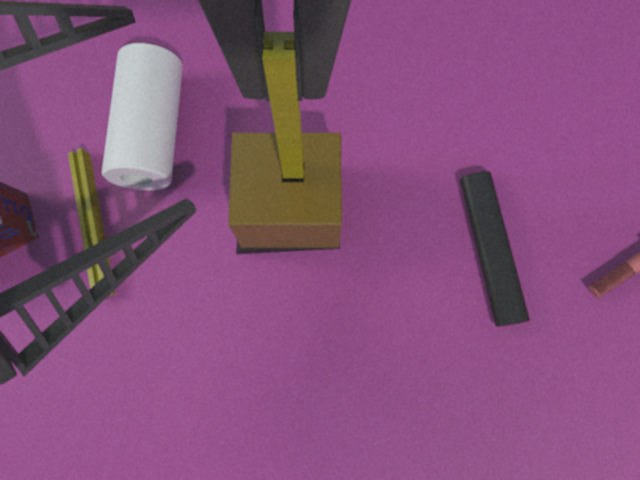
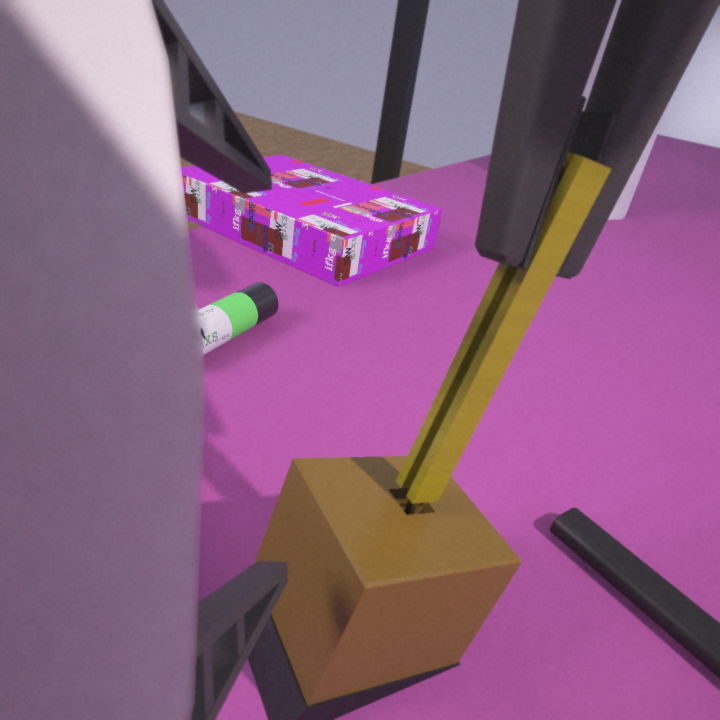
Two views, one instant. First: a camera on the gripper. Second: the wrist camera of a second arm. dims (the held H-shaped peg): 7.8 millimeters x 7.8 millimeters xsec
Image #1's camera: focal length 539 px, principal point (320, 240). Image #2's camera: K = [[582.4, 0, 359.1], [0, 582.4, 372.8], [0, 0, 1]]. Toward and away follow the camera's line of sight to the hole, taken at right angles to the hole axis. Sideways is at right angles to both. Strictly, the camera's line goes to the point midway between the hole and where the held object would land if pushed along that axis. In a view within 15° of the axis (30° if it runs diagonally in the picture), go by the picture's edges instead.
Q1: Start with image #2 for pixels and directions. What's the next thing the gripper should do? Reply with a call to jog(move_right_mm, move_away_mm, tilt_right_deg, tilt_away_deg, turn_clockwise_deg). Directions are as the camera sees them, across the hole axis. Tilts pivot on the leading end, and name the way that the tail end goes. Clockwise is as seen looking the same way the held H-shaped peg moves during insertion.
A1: jog(0.0, -0.5, 0, 0, 0)
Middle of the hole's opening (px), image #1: (292, 171)
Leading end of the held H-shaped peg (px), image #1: (293, 168)
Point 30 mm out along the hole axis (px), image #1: (288, 138)
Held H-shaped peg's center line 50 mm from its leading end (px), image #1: (286, 104)
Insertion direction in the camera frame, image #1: [0.00, 0.25, 0.97]
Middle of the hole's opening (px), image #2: (411, 500)
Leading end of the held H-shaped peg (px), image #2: (416, 491)
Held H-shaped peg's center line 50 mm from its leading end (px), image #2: (509, 303)
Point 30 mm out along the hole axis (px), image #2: (463, 397)
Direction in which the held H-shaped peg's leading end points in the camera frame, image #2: [-0.34, 0.85, 0.41]
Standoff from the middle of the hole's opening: 2.7 mm
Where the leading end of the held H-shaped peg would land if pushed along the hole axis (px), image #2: (412, 499)
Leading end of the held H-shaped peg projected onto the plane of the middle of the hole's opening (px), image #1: (293, 171)
